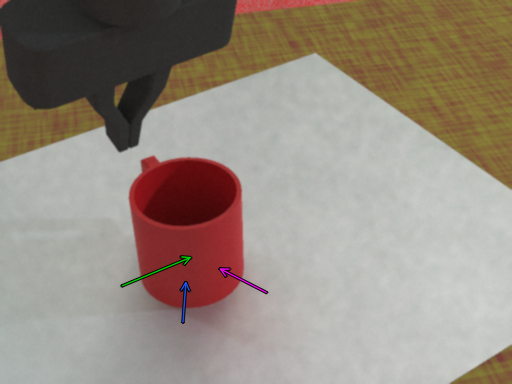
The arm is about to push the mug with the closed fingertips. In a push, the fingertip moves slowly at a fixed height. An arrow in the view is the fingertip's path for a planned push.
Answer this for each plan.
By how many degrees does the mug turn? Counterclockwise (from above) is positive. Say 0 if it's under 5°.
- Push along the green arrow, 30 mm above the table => 42
